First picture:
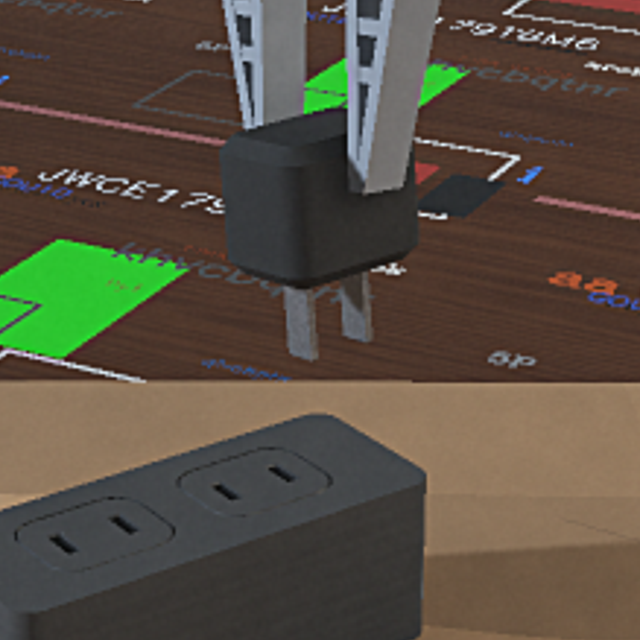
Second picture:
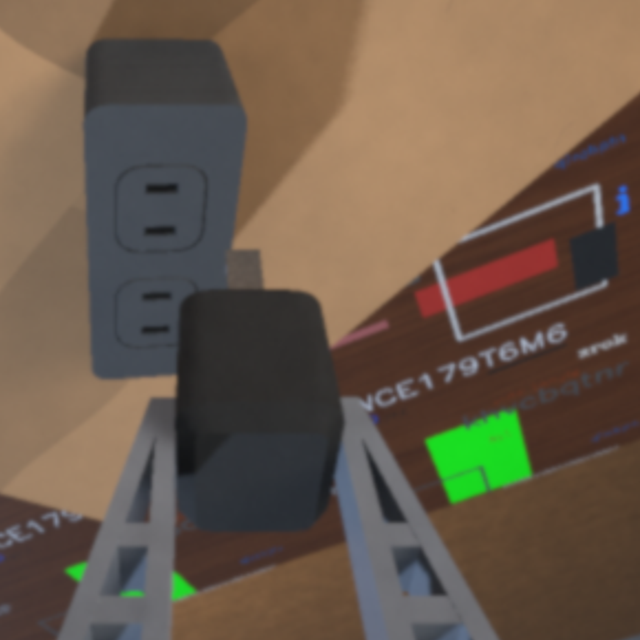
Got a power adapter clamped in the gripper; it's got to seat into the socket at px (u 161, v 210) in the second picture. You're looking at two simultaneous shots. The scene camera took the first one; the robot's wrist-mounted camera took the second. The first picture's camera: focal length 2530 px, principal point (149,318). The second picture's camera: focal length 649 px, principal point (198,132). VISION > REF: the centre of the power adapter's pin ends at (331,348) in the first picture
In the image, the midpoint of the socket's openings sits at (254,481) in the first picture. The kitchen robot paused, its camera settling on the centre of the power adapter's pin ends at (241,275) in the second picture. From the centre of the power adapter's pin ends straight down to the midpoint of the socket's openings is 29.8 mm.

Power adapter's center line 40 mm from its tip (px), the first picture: (315,130)
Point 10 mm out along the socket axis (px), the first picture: (254,433)
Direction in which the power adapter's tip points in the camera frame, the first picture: [0.09, 0.95, 0.30]
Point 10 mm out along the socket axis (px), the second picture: (164,239)
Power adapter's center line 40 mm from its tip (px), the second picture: (257,480)
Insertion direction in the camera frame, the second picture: [-0.13, -0.54, 0.83]
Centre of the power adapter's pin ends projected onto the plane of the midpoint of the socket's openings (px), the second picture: (217,182)
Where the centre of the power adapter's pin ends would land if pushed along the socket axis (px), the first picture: (329,496)

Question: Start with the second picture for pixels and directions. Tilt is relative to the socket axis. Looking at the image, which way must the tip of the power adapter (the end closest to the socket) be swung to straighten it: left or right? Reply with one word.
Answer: left

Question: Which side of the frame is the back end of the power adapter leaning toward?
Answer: Left

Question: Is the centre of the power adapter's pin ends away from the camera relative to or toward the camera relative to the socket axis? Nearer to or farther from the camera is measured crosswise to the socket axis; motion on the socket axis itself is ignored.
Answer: Toward

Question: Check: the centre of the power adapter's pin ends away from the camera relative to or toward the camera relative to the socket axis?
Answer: Toward

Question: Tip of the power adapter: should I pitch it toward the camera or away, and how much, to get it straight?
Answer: Toward, 2°

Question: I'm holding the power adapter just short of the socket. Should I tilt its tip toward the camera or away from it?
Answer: Toward the camera.
